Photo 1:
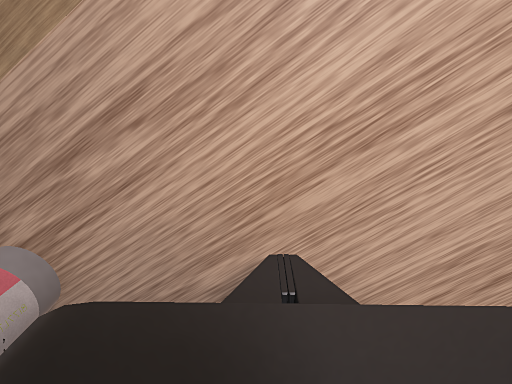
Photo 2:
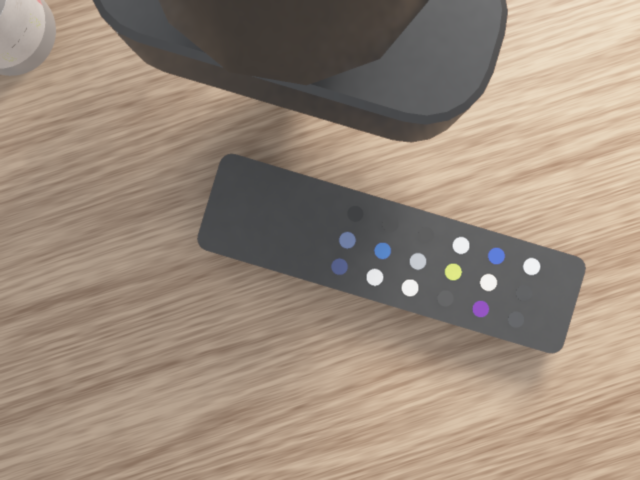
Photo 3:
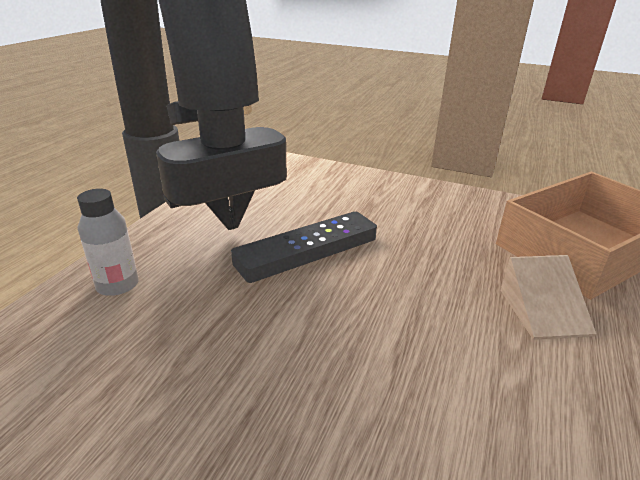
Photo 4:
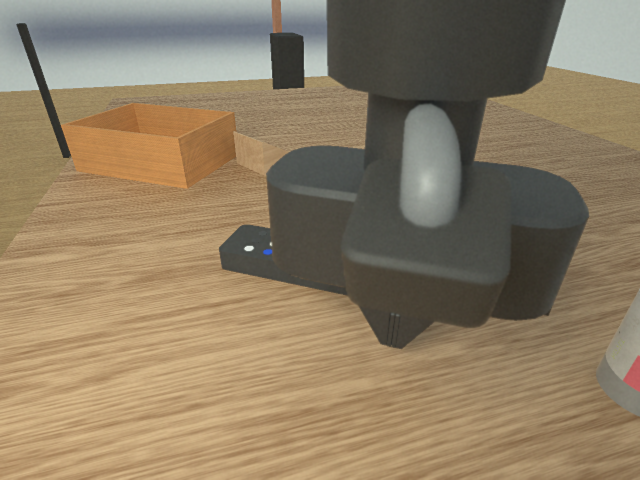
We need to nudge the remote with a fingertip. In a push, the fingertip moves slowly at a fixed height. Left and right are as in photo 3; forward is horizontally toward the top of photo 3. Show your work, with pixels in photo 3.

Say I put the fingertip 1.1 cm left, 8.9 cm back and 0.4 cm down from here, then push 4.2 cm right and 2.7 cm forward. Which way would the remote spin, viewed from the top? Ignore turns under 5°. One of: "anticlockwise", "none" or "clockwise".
Center of mass: [307, 243]
Path: [206, 276] to [252, 261]
The line of the push goes through the center of mass.
That leaves almost no lever to turn it.
Answer: none
